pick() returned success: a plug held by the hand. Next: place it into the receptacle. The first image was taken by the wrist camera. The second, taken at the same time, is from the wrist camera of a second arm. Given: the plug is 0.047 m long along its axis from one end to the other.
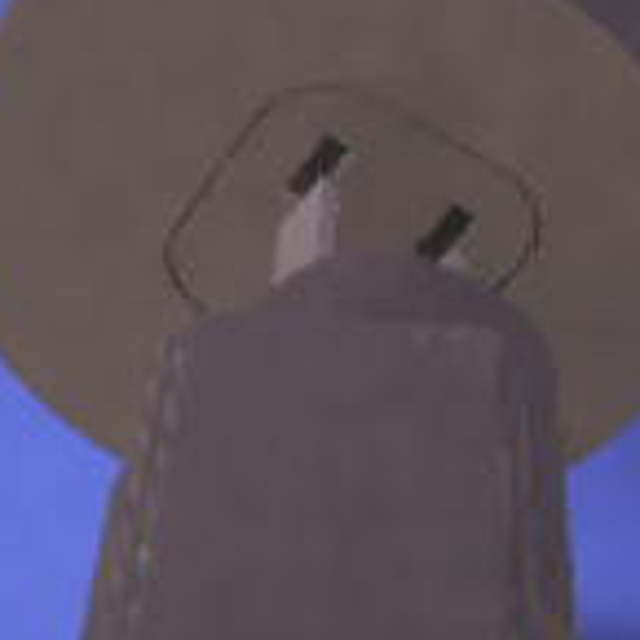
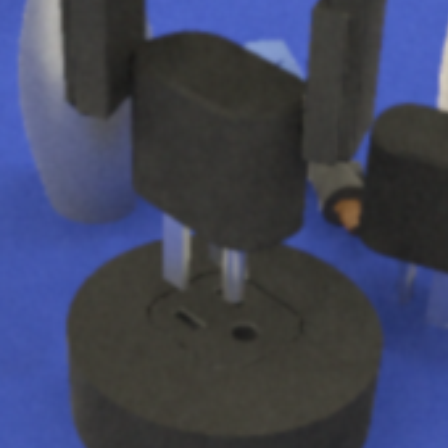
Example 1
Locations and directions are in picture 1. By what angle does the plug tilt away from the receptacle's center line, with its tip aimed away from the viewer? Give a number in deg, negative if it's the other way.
2.3
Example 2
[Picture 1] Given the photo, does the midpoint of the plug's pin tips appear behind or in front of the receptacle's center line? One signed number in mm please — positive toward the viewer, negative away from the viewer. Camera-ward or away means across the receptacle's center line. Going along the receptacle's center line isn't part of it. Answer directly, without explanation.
2.7
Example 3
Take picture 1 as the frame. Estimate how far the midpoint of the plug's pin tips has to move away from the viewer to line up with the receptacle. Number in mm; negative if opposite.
2.7
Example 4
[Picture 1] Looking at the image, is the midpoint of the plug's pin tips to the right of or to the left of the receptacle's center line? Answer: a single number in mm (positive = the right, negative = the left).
-0.4
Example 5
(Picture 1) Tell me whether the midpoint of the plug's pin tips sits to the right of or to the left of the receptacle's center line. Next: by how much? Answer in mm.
left, 0.4 mm
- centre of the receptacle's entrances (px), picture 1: (350, 243)
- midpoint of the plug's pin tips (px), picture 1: (338, 279)
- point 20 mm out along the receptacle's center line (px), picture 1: (320, 404)
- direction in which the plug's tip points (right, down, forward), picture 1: [-0.01, -0.49, 0.87]
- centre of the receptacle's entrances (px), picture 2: (225, 318)
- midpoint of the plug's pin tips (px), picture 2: (215, 285)
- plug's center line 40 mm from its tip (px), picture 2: (220, 106)
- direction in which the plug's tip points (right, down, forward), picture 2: [-0.10, 0.72, 0.69]
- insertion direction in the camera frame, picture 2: [-0.11, 0.66, 0.74]
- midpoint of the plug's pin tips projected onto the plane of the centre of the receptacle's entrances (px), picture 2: (213, 315)
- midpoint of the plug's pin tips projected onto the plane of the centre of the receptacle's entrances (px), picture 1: (350, 219)
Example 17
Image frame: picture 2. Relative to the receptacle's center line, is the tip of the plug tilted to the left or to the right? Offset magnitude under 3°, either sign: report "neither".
neither
